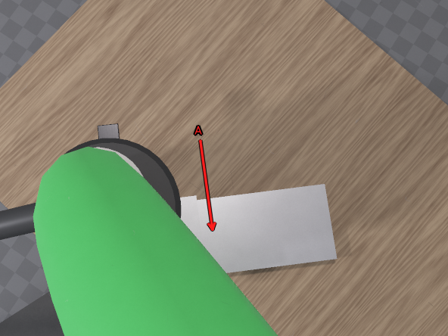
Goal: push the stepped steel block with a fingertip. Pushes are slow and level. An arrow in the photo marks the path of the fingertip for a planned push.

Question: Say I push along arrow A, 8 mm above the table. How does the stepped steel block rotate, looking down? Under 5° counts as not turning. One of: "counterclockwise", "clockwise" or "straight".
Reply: straight
